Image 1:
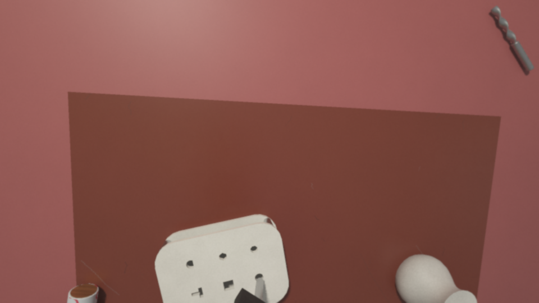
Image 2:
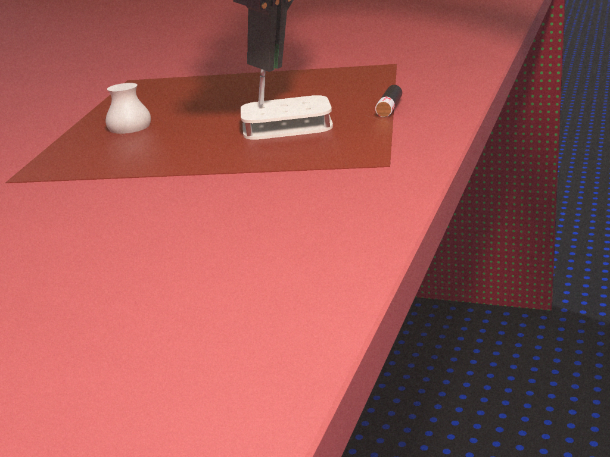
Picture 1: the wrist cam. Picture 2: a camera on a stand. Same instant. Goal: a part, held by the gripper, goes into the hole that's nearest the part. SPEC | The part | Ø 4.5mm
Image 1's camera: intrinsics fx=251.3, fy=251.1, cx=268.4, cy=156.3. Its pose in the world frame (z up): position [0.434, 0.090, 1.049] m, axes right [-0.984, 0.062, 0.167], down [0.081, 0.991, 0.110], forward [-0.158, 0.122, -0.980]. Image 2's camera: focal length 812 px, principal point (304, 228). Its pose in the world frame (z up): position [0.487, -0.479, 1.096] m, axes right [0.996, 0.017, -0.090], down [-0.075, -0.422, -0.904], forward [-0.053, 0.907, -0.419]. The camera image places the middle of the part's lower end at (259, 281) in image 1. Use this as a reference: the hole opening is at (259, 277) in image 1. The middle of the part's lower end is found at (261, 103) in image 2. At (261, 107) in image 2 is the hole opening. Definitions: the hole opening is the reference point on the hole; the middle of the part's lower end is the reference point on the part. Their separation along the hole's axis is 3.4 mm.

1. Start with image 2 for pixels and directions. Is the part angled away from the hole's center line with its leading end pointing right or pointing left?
Left
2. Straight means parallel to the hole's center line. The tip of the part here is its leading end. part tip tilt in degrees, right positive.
-9
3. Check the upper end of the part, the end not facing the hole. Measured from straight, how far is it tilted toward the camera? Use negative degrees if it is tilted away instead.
8°
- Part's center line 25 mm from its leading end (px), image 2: (262, 75)
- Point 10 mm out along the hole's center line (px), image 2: (260, 96)
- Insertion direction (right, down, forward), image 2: [0.09, 0.90, 0.42]
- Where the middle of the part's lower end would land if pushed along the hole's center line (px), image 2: (261, 107)
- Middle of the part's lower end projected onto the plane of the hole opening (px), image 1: (259, 277)
